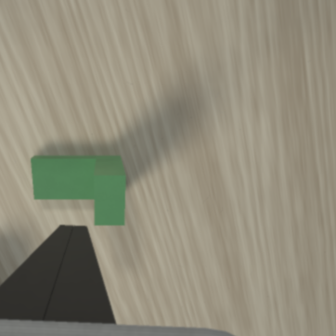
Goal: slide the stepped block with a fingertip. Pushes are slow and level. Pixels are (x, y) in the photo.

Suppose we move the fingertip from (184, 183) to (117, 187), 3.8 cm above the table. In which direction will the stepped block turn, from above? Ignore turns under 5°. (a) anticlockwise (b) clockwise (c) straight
c
